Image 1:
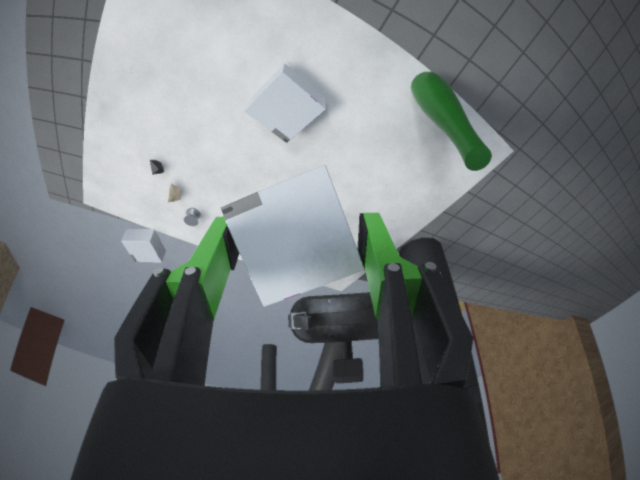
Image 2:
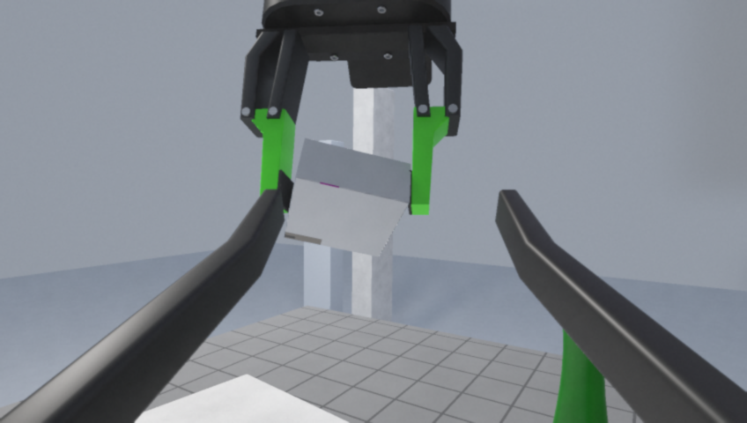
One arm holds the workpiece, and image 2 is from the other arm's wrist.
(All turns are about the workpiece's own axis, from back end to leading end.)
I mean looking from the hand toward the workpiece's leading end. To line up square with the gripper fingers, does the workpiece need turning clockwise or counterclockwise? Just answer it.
clockwise

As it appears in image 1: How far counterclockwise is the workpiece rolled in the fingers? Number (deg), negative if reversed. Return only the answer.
20

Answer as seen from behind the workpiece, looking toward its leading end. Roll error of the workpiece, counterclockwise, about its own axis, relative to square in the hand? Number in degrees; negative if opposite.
20
